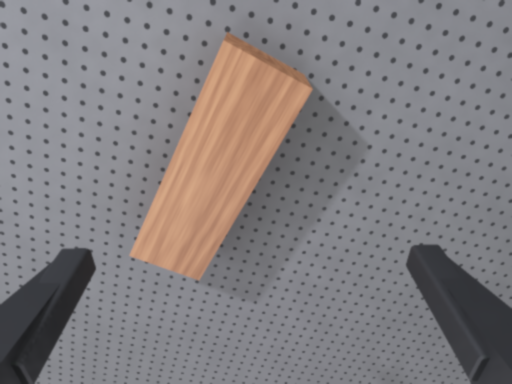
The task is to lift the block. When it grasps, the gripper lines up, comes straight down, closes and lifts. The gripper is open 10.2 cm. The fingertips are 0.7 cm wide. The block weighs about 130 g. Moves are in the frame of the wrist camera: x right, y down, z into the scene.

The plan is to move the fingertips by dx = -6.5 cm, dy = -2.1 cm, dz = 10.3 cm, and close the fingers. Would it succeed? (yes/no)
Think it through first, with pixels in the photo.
Open fingertips: [65, 193] and [230, 191]
Their height above the table: 1.4 cm
Way in: a finger hits the block at [245, 202].
Answer: no

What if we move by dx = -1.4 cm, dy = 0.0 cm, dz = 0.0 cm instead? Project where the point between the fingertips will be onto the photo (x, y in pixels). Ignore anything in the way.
[208, 257]

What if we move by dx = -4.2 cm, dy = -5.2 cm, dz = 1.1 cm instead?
[134, 105]

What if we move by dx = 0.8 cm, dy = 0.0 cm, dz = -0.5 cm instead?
[278, 260]

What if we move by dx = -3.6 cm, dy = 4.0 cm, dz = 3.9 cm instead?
[169, 331]

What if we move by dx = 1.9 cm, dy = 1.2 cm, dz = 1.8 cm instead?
[303, 280]

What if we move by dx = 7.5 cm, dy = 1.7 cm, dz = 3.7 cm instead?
[426, 281]

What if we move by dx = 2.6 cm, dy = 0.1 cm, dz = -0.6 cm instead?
[334, 263]
